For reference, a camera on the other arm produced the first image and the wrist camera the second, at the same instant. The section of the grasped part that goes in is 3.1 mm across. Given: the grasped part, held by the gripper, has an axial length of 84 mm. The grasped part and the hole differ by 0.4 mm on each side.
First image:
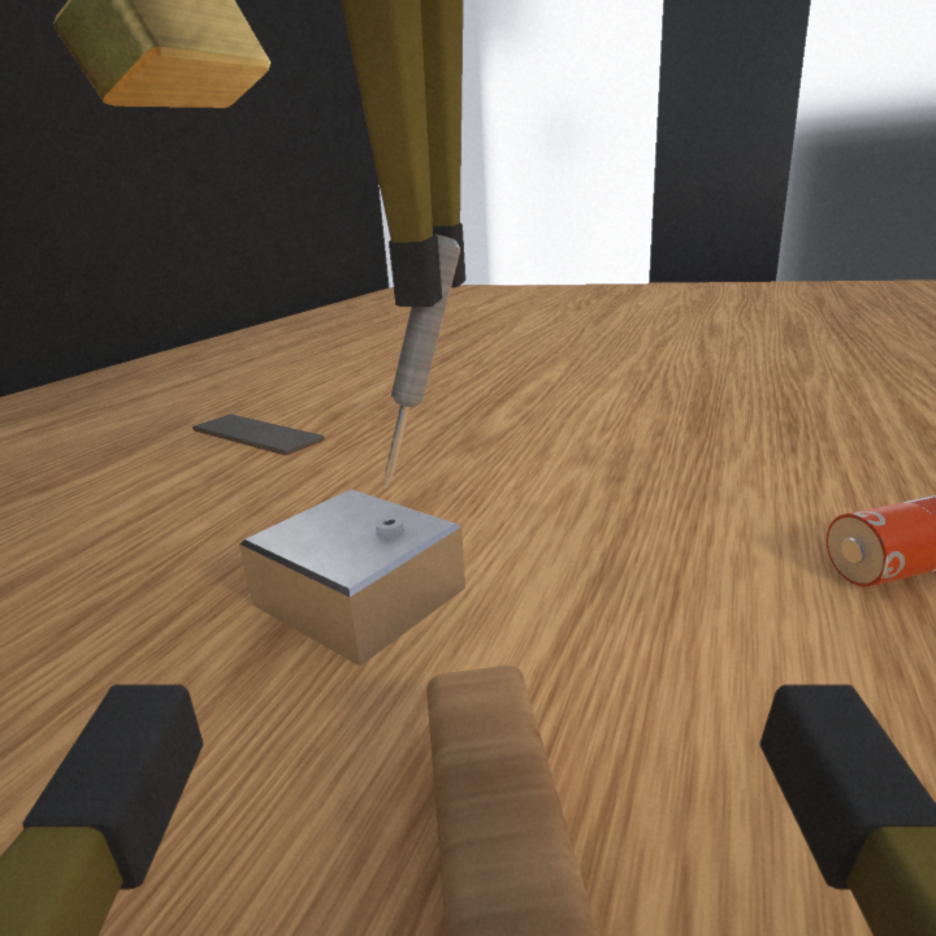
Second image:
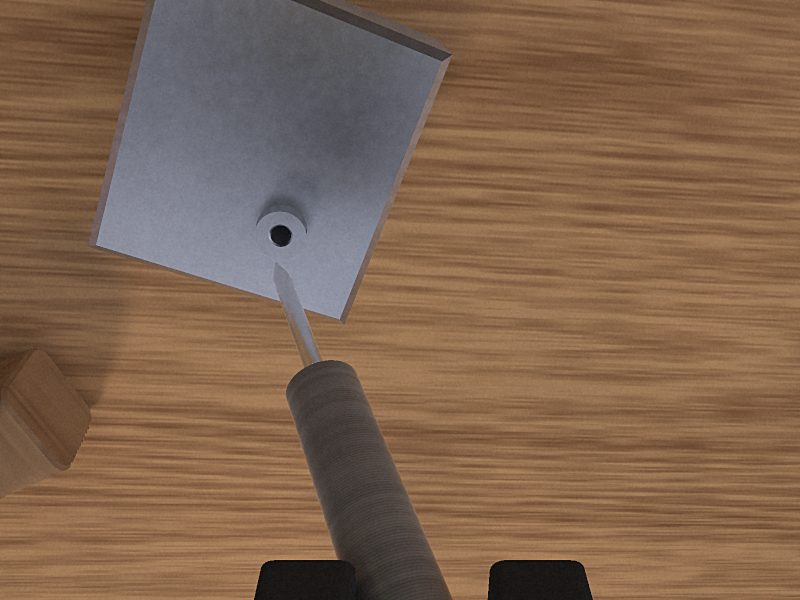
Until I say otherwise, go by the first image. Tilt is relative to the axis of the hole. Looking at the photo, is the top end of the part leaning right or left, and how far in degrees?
Right, 19°
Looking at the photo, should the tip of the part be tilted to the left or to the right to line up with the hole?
To the right.
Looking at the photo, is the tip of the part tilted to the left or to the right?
To the left.
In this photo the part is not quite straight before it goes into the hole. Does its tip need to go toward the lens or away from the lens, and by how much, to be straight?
Away from the lens, 7°
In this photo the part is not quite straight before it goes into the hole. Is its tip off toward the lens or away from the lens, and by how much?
Toward the lens, 7°
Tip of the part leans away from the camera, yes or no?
No
